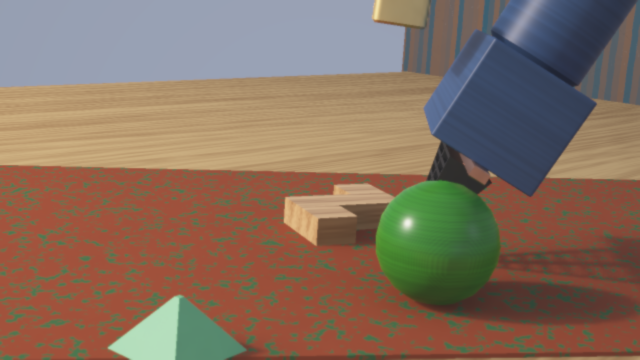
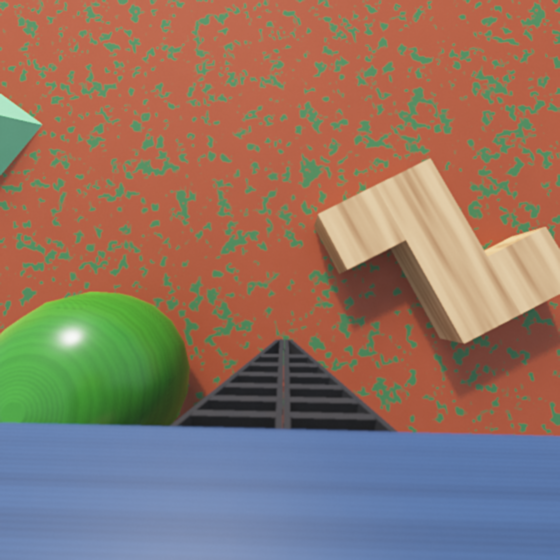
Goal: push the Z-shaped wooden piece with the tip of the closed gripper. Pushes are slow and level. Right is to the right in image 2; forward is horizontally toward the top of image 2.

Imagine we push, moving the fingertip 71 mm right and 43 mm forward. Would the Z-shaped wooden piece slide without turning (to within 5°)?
Yes.

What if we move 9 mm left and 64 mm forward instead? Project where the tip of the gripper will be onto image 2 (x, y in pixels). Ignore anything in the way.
(262, 193)

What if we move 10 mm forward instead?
(284, 321)
